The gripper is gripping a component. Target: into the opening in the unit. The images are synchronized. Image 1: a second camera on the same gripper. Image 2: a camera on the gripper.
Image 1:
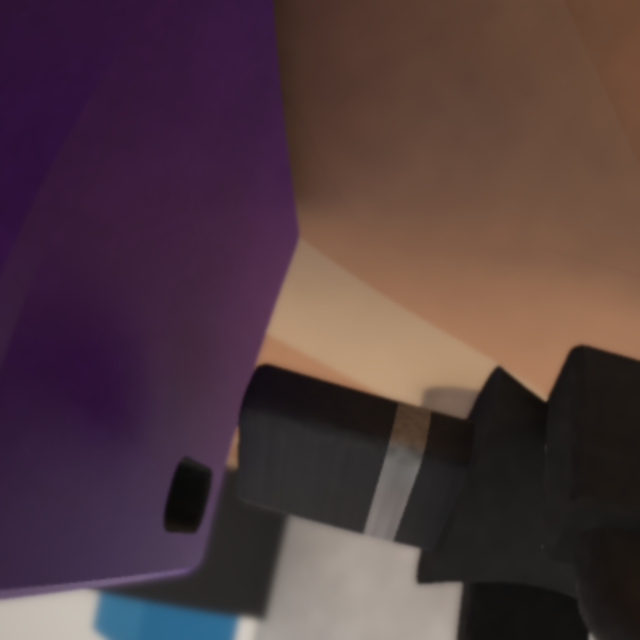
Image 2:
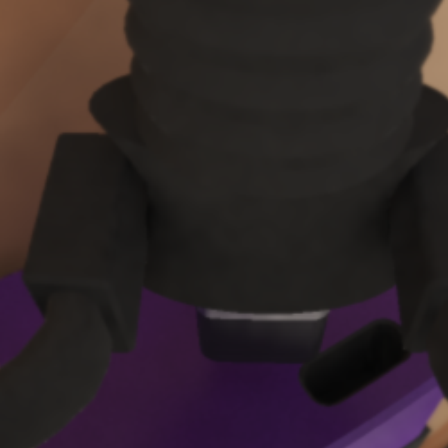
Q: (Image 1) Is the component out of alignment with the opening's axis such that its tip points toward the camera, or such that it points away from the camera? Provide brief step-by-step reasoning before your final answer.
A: If it were straight, the component would be seen about 78° from end-on
It's seen about 80° from end-on
Its back end leans 80 - 78 = 2° away from the camera, so its tip points toward the camera
Answer: toward

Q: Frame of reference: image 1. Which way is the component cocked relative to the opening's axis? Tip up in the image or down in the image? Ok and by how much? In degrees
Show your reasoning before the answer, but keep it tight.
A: Tip at [247, 434]
20 mm back along its center line: [456, 491]
If it were straight, that would be at [457, 491]
The difference has a component of 0.2 px down in the image
At about 10.78 px/mm, that's 0.2 / 10.78 = 0.0 mm
Its back end leans asin(0.0 / 20) = 0° that way
Answer: 0 degrees

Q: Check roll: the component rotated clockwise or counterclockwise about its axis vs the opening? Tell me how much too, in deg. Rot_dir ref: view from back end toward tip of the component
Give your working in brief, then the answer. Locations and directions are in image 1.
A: Across its tip, its midline runs from [236, 459] to [257, 410]
Matched to the opening, that would run from [238, 466] to [256, 402]
So it's rolled about 32° clockwise
Answer: clockwise, 32 degrees

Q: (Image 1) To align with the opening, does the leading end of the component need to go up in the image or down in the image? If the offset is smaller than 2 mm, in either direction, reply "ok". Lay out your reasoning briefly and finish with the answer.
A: Tip at [247, 434], opening at [190, 497]
Gap along the axis ≈ 6.6 mm
Pushed straight in, it lands at [181, 414]
Its miss has a component of 76.8 px up in the image
Scale that way ≈ 10.06 px/mm
Offset = 76.8 / 10.06 = 7.6 mm
Answer: down

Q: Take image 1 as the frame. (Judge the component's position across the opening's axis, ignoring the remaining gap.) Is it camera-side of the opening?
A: Yes.

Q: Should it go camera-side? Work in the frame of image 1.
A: No.
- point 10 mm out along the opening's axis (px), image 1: [277, 524]
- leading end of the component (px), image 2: [259, 342]
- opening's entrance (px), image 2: [356, 361]
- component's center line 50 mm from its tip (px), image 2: [278, 42]
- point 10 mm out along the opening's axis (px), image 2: [365, 330]
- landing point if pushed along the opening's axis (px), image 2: [260, 361]

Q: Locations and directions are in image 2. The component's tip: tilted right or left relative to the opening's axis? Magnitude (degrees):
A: left, 2 degrees

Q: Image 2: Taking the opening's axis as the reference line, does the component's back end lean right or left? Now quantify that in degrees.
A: right, 2 degrees
